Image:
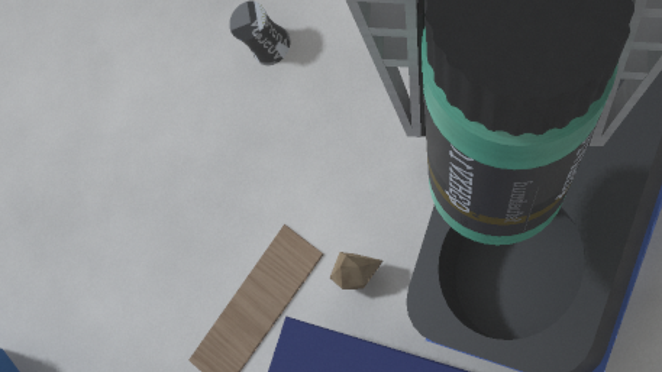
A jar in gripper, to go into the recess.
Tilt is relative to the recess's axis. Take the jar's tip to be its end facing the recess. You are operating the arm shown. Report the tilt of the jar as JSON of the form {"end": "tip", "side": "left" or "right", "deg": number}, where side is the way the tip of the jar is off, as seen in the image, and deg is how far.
{"end": "tip", "side": "left", "deg": 18.9}
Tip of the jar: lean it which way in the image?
Right
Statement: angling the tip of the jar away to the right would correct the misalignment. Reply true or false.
true
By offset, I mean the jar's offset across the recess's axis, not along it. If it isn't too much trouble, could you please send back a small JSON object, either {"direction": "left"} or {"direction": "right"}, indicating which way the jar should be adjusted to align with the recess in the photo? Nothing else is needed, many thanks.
{"direction": "left"}
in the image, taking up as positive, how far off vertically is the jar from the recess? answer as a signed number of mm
+15 mm
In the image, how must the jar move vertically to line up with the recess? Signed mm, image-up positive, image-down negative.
-15 mm
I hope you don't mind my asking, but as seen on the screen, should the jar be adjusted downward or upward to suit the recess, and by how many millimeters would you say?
Downward, 15 mm
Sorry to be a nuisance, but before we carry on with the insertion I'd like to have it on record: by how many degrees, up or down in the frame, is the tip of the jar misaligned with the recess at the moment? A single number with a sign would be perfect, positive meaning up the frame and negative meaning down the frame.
-5.0°
